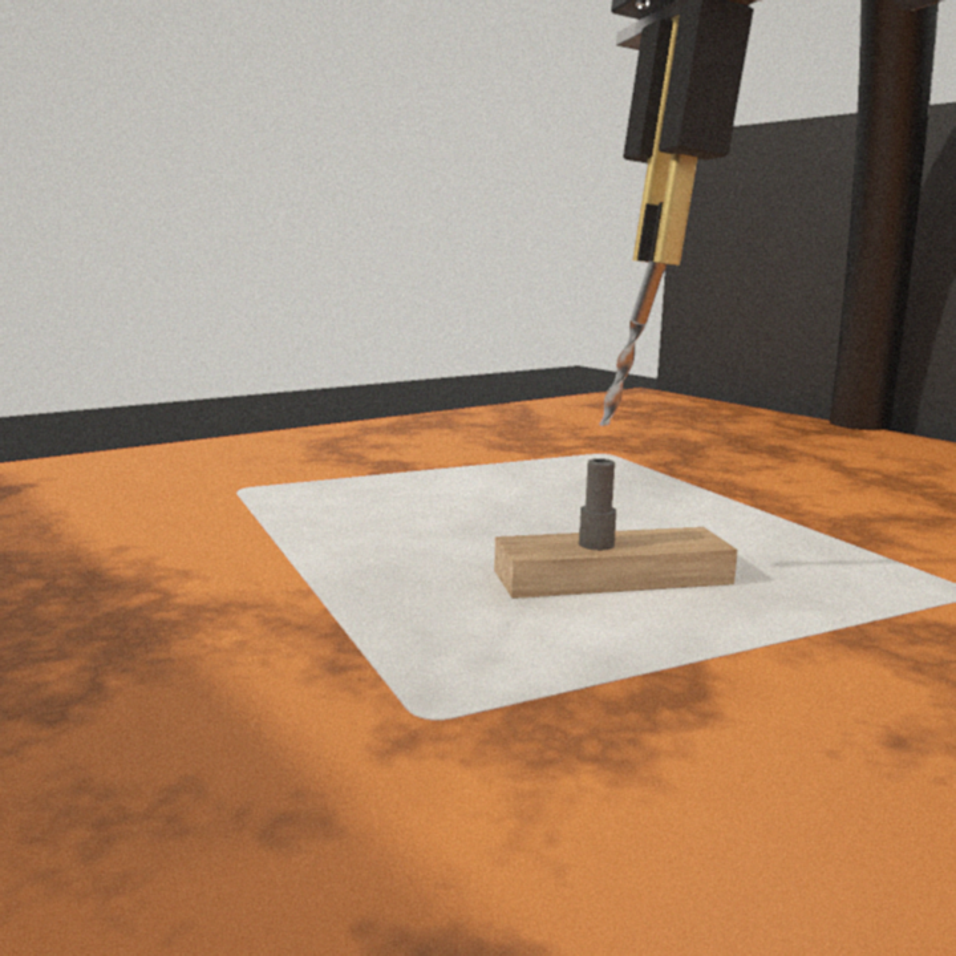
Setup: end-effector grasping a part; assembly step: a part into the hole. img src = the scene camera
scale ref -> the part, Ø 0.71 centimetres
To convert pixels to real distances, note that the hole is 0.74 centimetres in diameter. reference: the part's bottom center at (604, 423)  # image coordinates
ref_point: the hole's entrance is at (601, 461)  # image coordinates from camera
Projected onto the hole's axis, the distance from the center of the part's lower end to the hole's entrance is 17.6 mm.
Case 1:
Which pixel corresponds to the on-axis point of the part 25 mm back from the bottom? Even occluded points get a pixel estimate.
(622, 370)

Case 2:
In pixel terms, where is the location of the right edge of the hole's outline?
(609, 461)

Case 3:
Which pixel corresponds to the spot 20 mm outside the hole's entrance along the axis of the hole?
(604, 416)

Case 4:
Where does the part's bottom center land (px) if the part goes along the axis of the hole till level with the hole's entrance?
(602, 463)

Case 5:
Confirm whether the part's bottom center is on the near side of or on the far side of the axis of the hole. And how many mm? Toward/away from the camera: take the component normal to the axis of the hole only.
Hard to tell from this view: probably between 6 mm to the near side and 5 mm to the far side. I'd look again from closer, or from another side.

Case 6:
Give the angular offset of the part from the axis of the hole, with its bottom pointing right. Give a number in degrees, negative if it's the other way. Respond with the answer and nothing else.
-14

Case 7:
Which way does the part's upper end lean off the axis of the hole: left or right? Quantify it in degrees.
Right, 14 degrees

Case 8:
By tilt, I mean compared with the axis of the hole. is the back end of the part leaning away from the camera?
no

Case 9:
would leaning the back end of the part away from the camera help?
yes
